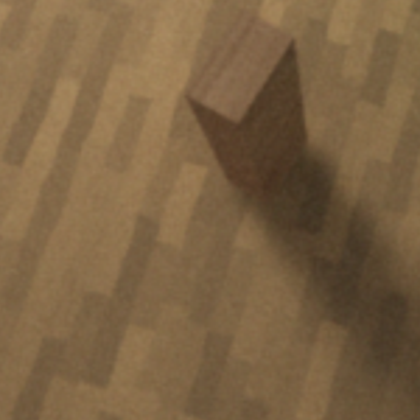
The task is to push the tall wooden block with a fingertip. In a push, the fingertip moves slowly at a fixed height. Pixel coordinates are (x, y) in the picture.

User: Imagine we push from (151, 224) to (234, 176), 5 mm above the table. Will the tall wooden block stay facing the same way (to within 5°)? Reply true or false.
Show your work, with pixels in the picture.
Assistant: In the picture, it goes mostly right.
The center of mass is at (256, 121). Projected to the push's height, it's at (267, 159).
The push's line passes through the center of mass.
Pushing right, through the center of mass, slides it with almost no turn.
Answer: true
